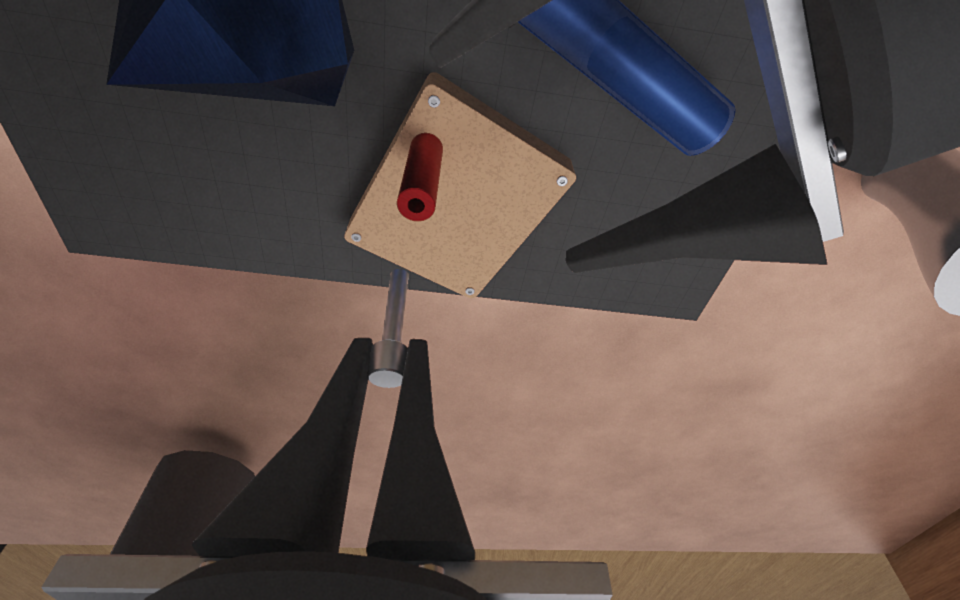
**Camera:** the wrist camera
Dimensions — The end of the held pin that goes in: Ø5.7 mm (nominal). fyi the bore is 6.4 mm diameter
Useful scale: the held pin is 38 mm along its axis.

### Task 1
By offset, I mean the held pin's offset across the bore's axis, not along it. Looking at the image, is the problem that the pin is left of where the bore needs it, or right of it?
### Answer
It's left of it.
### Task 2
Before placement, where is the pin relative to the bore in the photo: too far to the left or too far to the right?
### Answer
It's too far to the left.
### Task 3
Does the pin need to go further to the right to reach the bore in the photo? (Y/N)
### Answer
Y
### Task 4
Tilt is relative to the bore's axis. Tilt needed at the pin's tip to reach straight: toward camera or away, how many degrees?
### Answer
Away, 9.2°
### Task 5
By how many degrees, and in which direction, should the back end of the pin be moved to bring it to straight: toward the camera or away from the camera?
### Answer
9.2°, toward the camera
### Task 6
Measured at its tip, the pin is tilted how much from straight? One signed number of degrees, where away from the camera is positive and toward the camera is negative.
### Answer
-9.2°
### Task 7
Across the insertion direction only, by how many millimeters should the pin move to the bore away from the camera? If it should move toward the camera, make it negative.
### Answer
-5.4 mm
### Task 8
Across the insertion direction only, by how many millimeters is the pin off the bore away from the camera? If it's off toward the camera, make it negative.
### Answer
+5.4 mm
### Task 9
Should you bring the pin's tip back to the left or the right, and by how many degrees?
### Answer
The right, 2.9°
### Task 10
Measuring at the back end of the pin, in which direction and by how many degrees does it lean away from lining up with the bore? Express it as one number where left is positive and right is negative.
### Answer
-2.9°
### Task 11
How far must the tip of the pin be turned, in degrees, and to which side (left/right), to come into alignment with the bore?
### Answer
2.9 degrees, right
